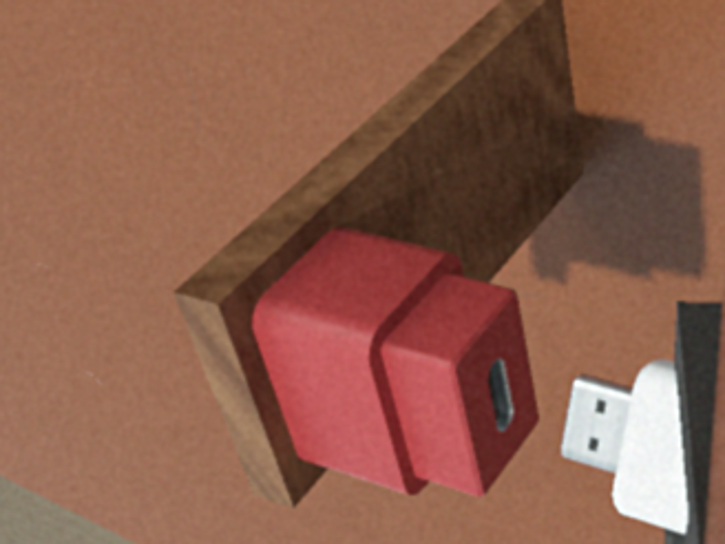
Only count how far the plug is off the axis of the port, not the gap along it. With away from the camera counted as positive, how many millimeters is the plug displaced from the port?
-1.5 mm
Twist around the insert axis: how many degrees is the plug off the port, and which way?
34.7°, clockwise
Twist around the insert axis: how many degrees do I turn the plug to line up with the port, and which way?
34.7°, counterclockwise
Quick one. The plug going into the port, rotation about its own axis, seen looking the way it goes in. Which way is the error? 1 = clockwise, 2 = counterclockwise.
1
